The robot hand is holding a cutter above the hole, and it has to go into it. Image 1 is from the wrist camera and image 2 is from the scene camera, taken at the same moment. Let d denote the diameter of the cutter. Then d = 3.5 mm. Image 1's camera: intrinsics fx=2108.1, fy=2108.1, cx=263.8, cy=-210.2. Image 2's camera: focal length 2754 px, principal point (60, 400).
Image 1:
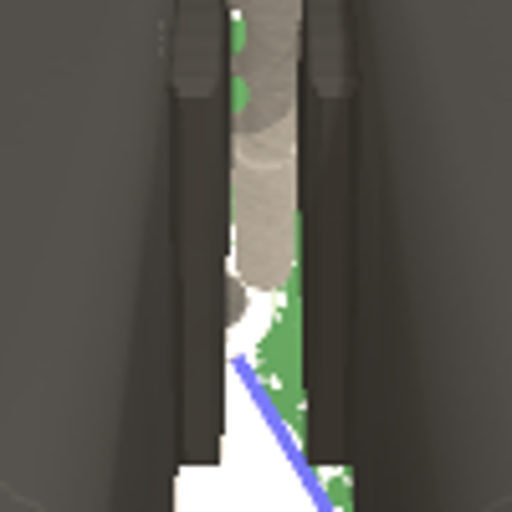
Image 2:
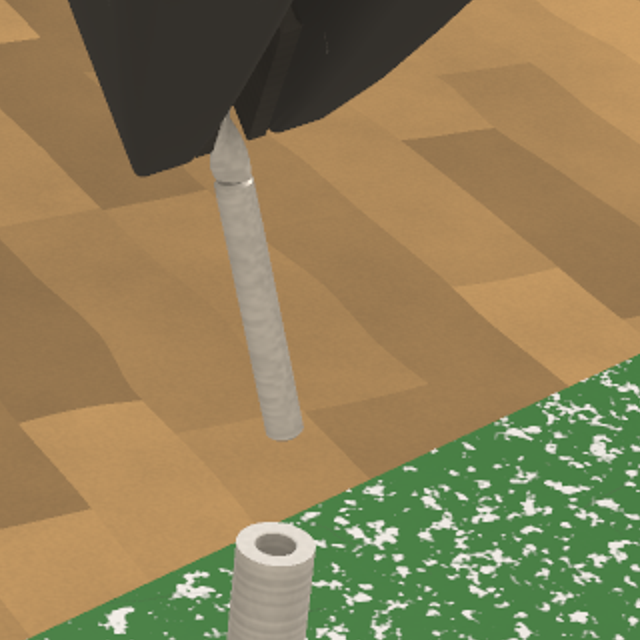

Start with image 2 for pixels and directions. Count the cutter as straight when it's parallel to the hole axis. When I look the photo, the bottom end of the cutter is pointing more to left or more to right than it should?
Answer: right
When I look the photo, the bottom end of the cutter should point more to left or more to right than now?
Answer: left
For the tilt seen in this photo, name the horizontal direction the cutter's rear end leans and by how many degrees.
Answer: Left, 15°
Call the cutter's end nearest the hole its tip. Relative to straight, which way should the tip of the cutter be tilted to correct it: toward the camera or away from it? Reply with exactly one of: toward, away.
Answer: toward
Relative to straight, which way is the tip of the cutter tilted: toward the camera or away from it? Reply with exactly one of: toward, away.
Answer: away
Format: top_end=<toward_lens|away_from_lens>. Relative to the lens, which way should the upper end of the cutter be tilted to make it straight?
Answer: top_end=away_from_lens
